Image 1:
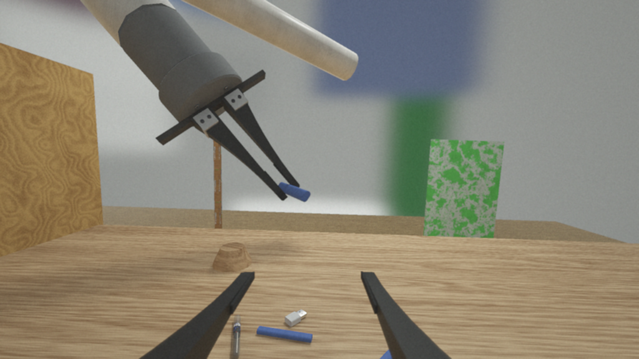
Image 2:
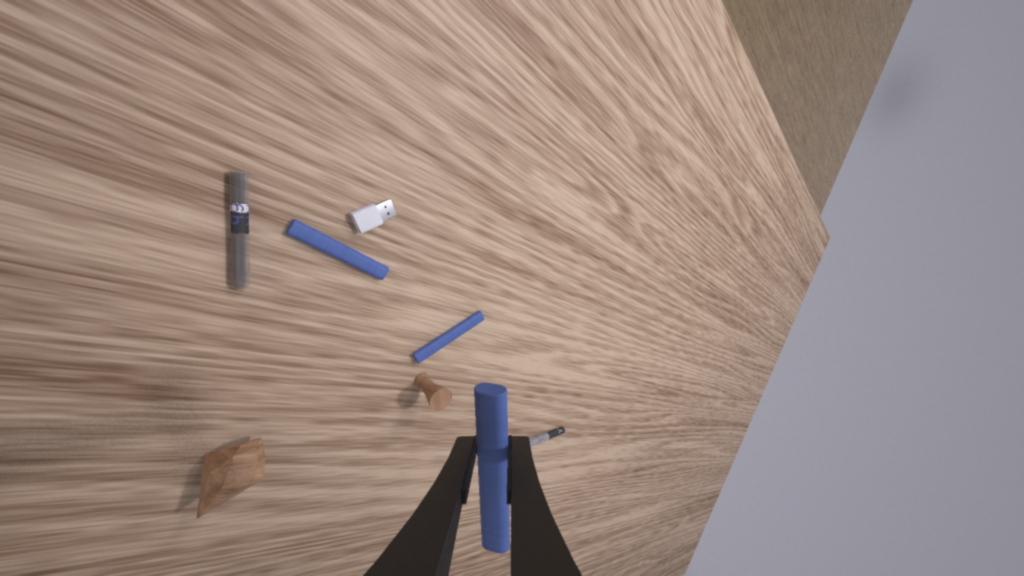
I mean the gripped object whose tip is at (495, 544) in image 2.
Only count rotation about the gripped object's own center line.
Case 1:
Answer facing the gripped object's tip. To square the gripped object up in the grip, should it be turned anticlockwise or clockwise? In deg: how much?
17 deg clockwise
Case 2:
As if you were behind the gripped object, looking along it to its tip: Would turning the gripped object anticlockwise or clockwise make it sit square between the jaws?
anticlockwise
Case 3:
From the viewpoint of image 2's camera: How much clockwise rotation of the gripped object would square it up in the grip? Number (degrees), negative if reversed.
-17
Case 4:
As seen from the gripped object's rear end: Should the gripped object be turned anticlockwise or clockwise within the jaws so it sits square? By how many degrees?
17 deg anticlockwise
